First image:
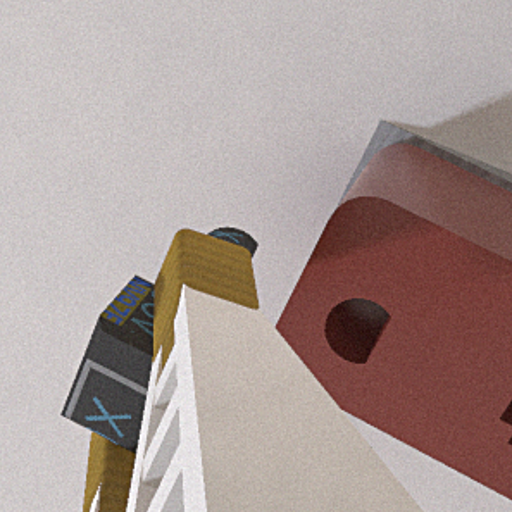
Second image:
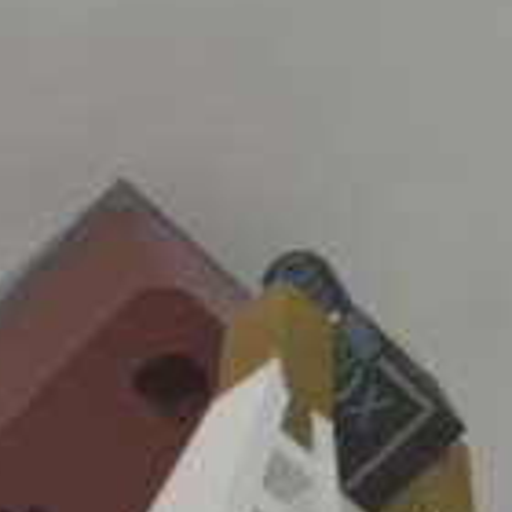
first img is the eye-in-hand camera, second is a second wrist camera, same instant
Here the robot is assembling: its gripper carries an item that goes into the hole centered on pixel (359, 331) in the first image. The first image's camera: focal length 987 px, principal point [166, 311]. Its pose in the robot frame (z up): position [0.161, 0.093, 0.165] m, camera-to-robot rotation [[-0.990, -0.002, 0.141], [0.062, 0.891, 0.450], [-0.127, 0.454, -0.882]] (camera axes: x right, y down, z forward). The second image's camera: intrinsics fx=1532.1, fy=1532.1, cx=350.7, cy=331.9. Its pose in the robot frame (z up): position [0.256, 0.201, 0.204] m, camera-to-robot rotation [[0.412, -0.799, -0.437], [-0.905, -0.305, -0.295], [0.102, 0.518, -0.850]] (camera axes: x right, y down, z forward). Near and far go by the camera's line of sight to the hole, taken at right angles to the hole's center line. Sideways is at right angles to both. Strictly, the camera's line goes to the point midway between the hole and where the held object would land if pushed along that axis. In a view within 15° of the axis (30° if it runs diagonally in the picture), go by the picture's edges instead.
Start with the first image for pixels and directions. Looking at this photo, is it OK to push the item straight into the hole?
Not yet. Tilt the item's rear end 2 degrees to the left and 2 degrees toward the top of the picture, pivoting on its tip. Shift the item 19.2 mm to the right and 9.5 mm toward the bottom of the picture. Then slide it straight in.
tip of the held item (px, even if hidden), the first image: [230, 258]
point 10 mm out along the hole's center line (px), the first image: [347, 358]
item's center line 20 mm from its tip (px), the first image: [193, 313]
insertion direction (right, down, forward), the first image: [0.34, -0.36, 0.87]
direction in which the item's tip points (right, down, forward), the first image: [0.30, -0.40, 0.87]
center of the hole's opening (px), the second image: [170, 390]
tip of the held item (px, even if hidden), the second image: [297, 286]
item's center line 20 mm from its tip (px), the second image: [330, 348]
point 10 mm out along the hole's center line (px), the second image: [183, 422]
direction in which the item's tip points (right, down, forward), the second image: [-0.22, -0.39, 0.89]
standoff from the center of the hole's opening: 1.7 mm
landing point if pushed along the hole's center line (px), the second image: [294, 281]
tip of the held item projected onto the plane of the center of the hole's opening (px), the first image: [234, 254]

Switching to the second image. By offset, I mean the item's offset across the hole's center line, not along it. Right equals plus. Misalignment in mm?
20.8 mm
